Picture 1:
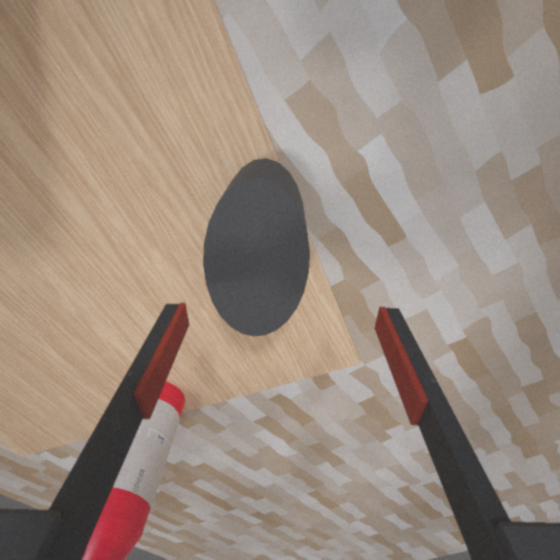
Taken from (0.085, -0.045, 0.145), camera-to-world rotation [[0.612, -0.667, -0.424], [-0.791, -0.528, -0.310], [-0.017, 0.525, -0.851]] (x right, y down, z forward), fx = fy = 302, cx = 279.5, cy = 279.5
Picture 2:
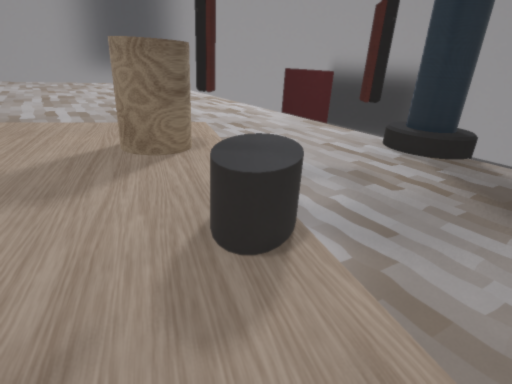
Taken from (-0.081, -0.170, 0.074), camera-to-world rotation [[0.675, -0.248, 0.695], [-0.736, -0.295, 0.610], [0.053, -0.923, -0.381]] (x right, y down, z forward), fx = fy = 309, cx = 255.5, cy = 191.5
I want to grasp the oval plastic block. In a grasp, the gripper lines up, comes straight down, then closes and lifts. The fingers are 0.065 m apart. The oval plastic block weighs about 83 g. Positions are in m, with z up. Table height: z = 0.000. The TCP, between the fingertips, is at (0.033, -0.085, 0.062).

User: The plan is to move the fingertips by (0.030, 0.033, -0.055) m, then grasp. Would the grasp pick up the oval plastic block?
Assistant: No.

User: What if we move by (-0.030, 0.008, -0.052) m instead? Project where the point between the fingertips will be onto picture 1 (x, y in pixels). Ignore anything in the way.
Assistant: (235, 281)

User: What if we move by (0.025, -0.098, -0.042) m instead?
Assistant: (457, 328)

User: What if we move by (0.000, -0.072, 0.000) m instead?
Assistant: (416, 399)

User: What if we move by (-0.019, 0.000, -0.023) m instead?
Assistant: (255, 309)
